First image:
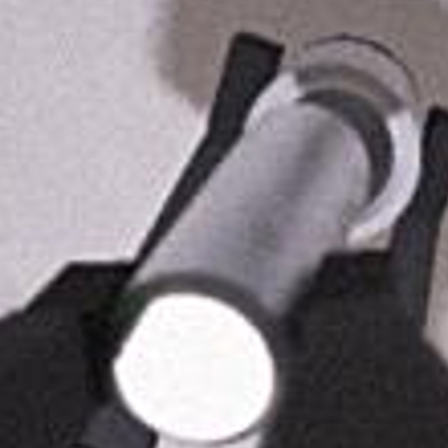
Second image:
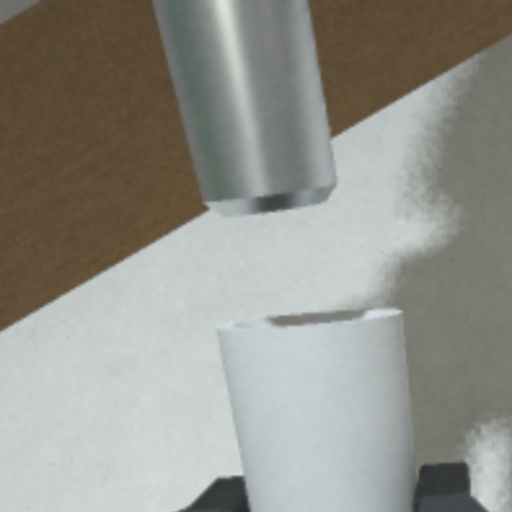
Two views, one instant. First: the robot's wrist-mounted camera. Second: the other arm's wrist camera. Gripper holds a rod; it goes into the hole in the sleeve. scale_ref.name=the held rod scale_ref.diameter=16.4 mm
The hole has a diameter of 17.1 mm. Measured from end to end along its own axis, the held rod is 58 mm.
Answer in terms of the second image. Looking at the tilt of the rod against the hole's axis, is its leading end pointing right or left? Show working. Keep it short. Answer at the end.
Leading end at [274, 208]
10 mm back along its center line: [254, 111]
If it were straight, that would be at [259, 111]
The difference has a component of 5.5 px left
At about 8.75 px/mm, that's 5.5 / 8.75 = 0.6 mm
Its tail end leans asin(0.6 / 10) = 3° that way, so its leading end points right
=> Right
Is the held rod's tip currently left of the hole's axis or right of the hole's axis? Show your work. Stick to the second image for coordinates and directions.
Leading end at [274, 208], hole at [310, 318]
Gap along the axis ≈ 12.7 mm
Pushed straight in, it lands at [290, 319]
Its miss has a component of 19.6 px left
Scale that way ≈ 7.8 px/mm
Offset = 19.6 / 7.8 = 2.5 mm
=> Left
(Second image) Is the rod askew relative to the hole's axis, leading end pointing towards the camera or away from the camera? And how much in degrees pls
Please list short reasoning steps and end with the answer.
If it were straight, the rod would be seen about 93° from end-on
It's seen about 87° from end-on
Its tail end leans 93 - 87 = 6° towards the camera, so its leading end points away from the camera
=> Away, 6°
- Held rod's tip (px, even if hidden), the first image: [305, 166]
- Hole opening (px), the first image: [331, 156]
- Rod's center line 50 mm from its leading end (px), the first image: [214, 332]
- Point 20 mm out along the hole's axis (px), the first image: [319, 189]
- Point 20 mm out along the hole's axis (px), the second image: [285, 136]
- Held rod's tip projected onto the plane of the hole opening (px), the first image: [313, 146]
